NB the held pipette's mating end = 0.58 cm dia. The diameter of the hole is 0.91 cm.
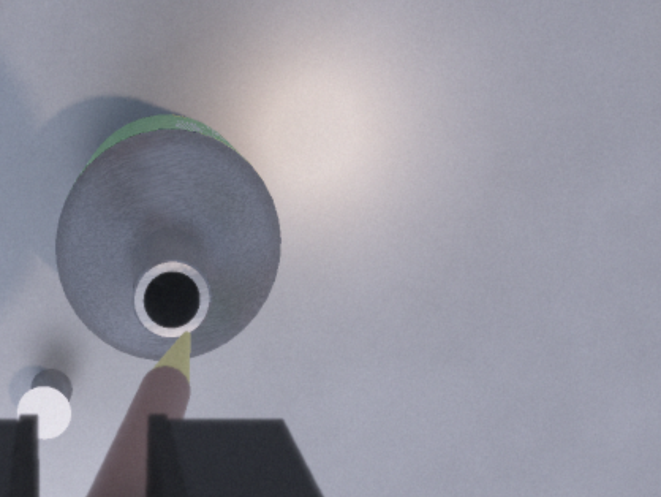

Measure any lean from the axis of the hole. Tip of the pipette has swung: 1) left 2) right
2
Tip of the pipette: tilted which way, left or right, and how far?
6° to the right
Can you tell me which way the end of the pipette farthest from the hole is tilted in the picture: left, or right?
Left
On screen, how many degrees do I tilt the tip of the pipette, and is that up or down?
2°, up
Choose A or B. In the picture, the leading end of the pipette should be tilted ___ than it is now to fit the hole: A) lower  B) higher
B
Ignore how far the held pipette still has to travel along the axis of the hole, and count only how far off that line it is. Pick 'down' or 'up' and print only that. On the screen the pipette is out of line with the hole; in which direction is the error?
down
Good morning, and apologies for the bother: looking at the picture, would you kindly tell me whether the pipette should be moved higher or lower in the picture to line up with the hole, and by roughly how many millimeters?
Higher, by 3.6 mm
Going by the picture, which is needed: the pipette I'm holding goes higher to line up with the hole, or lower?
higher
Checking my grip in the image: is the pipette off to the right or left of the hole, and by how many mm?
Right, 2.2 mm
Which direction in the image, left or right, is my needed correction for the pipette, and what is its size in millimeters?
Left, 2.2 mm
